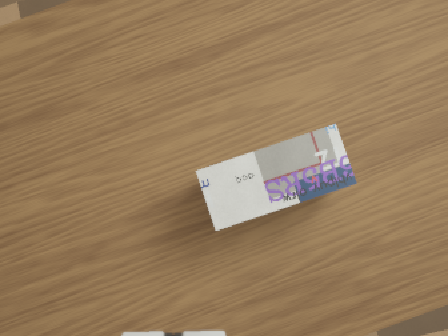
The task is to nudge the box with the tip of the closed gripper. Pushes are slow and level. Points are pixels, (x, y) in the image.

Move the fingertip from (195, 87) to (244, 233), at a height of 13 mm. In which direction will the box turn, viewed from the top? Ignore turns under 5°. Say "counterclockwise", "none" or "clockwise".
counterclockwise
